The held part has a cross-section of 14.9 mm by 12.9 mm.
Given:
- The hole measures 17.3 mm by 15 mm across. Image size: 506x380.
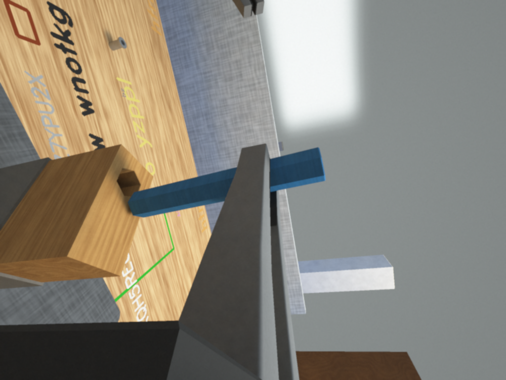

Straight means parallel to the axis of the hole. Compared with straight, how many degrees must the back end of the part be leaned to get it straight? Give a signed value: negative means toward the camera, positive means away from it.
+3°
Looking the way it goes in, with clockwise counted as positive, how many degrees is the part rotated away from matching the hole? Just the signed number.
+11
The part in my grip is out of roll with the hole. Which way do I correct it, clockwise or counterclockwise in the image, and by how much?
Counterclockwise, by 11°.
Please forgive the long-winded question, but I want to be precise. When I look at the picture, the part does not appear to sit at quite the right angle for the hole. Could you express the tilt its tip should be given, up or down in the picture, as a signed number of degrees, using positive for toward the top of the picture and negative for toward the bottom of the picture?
+3°
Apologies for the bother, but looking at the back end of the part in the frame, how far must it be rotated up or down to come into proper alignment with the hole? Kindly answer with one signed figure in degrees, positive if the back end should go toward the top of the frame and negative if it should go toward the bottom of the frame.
-3°
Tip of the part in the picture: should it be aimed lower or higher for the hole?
higher
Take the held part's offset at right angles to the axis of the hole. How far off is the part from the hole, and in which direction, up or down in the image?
12.7 mm down
